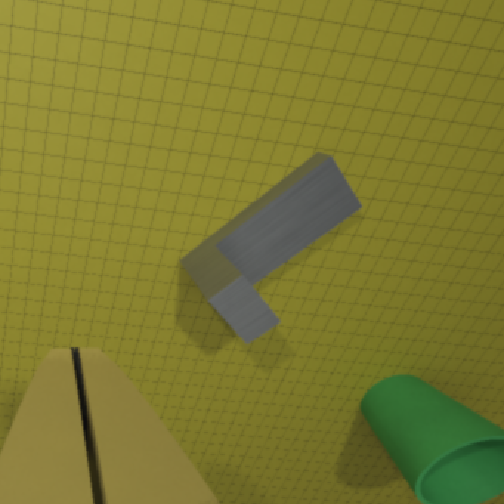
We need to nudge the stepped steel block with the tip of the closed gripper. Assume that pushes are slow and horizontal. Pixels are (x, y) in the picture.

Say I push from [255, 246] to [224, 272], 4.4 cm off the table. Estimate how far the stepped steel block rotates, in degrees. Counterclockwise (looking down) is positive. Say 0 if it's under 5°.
17
